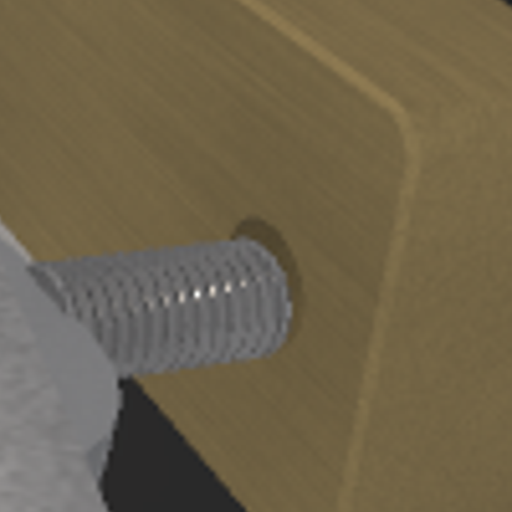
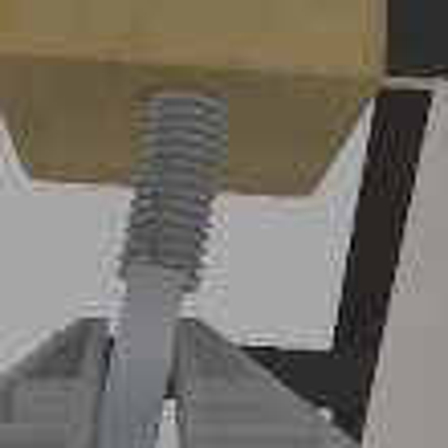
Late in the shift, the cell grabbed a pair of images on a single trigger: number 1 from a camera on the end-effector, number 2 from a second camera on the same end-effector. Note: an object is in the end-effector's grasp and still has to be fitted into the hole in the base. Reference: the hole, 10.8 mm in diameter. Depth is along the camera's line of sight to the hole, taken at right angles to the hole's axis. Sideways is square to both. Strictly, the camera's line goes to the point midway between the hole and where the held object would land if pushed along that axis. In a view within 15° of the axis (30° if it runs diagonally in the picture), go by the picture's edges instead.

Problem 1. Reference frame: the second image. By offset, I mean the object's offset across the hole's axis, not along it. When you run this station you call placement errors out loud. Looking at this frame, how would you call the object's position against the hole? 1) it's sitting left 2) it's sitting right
2
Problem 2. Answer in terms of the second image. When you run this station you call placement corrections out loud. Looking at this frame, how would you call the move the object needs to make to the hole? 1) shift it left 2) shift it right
1
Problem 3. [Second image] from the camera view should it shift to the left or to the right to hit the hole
to the left
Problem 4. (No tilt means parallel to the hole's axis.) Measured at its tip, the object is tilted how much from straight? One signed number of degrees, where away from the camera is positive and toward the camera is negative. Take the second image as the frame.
+2°
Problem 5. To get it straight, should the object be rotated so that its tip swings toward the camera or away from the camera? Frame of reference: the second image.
Toward the camera
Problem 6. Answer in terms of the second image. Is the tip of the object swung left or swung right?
It's swung right.
